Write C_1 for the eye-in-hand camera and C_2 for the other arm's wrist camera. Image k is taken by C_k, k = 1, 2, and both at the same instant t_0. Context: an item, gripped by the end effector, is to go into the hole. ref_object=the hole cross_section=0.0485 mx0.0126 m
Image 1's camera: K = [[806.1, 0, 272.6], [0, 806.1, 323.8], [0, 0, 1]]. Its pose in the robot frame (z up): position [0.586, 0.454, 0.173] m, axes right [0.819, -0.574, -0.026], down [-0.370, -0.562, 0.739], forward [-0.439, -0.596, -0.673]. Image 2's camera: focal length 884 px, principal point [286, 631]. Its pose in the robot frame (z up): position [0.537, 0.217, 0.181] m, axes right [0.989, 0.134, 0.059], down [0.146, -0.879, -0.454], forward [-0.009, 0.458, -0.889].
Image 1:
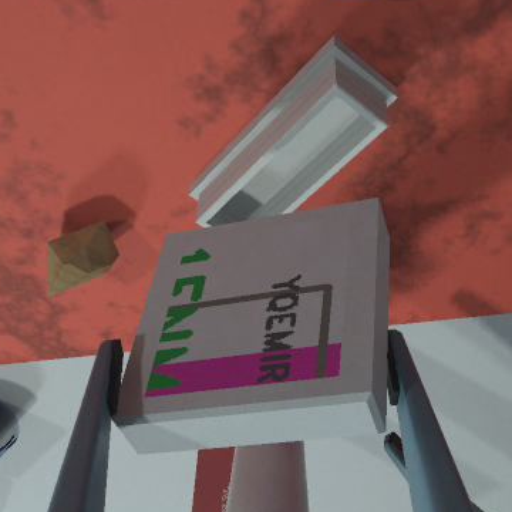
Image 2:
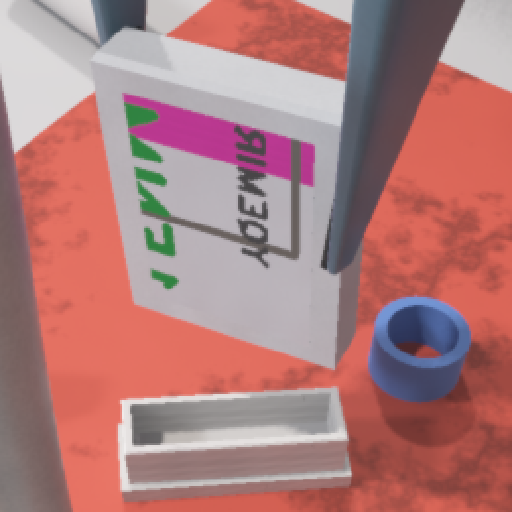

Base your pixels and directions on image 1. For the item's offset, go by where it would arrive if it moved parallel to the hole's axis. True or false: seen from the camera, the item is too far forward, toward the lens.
True

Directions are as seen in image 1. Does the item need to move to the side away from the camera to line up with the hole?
Yes

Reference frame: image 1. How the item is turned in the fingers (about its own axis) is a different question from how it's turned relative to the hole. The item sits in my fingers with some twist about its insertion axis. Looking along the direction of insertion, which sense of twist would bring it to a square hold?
Clockwise

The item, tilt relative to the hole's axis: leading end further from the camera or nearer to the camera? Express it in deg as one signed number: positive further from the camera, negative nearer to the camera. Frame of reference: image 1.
0.0

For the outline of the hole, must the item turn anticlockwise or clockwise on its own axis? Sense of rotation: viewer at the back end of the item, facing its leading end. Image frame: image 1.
anticlockwise

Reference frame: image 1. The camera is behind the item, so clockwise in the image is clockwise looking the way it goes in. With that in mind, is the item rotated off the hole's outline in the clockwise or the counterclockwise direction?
It's rotated off in the clockwise direction.

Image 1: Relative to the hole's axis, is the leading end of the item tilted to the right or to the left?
right

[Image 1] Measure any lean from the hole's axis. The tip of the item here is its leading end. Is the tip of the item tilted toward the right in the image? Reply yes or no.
yes
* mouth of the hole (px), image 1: [286, 177]
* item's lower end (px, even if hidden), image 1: [276, 233]
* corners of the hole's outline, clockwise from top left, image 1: [206, 222], [336, 95], [377, 127], [244, 246]
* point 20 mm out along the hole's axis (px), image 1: [285, 232]
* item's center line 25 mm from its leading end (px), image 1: [262, 317]
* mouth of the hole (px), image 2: [234, 418]
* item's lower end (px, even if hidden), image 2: [243, 323]
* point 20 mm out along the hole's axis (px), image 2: [235, 357]
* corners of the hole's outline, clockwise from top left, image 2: [129, 404], [331, 392], [339, 433], [132, 446]
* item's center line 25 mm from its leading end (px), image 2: [237, 217]
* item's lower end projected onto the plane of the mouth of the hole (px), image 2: [241, 404]
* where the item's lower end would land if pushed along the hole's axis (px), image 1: [278, 162]

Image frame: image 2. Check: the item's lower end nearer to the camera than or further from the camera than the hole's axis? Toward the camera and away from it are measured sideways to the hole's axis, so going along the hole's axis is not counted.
further

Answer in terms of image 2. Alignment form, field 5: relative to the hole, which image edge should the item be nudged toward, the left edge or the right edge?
Left edge

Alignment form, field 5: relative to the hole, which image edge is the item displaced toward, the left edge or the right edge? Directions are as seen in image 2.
Right edge
